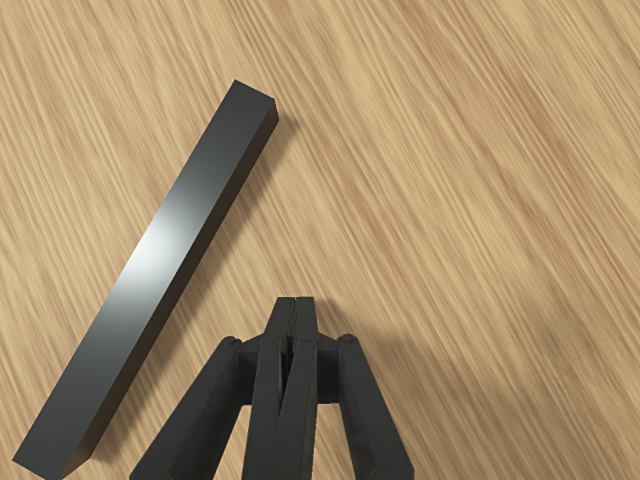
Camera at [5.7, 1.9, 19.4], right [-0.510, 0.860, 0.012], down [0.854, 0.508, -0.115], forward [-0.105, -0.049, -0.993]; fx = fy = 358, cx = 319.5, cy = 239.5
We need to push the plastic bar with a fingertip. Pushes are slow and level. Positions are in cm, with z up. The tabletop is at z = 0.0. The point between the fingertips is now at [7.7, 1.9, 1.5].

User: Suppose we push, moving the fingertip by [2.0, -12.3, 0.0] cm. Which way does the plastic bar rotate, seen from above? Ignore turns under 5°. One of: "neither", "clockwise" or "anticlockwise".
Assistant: anticlockwise

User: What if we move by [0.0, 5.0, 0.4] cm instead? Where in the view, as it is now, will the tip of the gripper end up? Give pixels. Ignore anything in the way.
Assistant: [385, 372]

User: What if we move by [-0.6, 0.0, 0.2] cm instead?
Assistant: [301, 307]

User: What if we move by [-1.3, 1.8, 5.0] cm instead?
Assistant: [349, 325]
